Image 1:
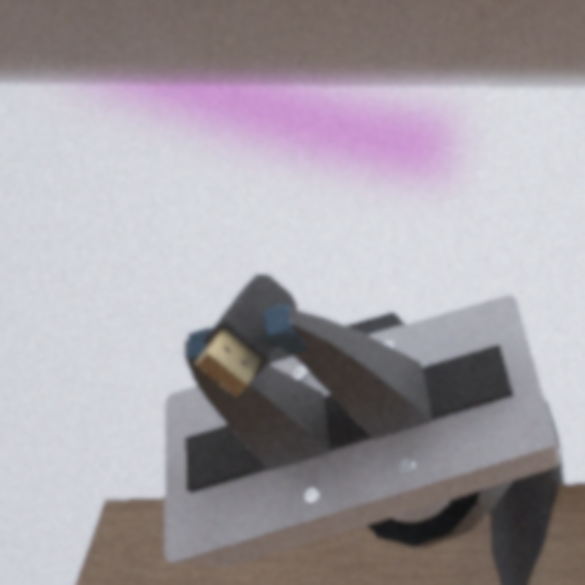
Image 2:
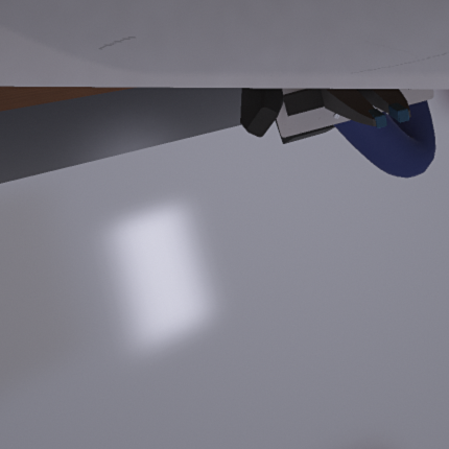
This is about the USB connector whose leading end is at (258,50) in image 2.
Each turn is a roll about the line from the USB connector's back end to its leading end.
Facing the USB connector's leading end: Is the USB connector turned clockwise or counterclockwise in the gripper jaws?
counterclockwise
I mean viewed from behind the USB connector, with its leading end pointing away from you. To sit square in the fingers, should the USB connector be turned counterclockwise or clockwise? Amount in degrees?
29° counterclockwise
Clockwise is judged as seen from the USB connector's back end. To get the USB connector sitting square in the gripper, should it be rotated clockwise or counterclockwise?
counterclockwise
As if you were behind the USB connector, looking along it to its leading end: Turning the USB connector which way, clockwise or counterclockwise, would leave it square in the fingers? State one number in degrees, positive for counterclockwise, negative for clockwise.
29
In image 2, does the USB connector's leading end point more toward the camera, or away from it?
away
